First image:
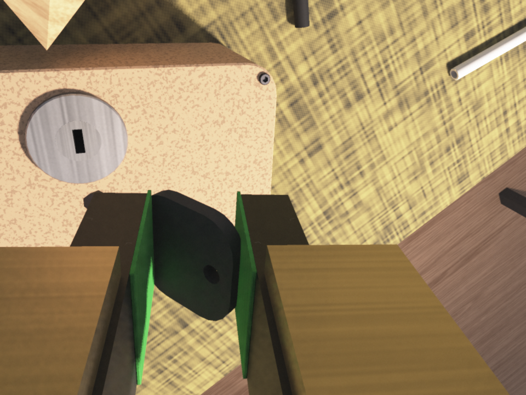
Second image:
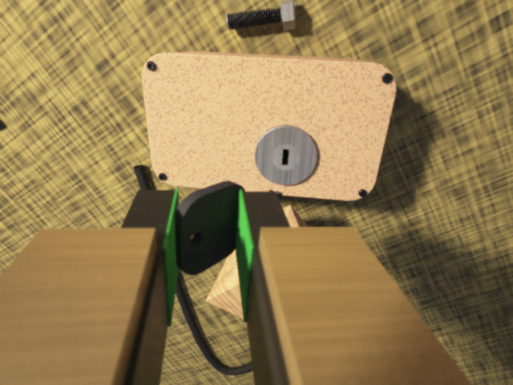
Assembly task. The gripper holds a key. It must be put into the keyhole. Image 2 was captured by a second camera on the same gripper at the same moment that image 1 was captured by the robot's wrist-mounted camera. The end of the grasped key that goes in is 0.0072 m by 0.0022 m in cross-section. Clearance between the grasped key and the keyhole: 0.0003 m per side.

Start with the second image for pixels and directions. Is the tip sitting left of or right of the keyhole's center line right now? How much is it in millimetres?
0.9 mm left

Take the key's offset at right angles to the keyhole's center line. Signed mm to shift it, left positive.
-0.9 mm

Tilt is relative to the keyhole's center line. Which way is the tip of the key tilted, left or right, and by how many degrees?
Right, 33.4 degrees

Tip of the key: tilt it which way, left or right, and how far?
33.4° to the left

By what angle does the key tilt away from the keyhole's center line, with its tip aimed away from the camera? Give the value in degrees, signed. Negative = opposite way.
+2.7

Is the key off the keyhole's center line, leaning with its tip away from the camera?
yes

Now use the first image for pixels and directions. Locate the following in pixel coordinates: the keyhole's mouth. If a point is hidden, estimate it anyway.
[78, 141]

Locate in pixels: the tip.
[87, 200]

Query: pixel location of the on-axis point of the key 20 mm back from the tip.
[146, 232]

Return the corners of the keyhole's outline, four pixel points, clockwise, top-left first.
[71, 129], [81, 128], [85, 152], [75, 153]

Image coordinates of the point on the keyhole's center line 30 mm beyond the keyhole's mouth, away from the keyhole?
[82, 182]

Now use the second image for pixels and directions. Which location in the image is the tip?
[279, 194]

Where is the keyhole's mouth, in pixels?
[285, 157]

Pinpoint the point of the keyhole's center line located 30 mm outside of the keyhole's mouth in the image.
[283, 182]

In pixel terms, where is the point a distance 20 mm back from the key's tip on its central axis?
[241, 213]

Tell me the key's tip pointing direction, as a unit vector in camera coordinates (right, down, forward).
[0.64, -0.28, 0.72]

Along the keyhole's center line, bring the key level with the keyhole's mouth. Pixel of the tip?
[283, 157]

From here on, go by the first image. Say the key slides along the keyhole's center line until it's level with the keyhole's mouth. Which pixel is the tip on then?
[81, 141]

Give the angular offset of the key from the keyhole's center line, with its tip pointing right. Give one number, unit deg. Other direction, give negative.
-33.5

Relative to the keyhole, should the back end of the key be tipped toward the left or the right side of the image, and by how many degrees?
Toward the left side, 33.5 degrees
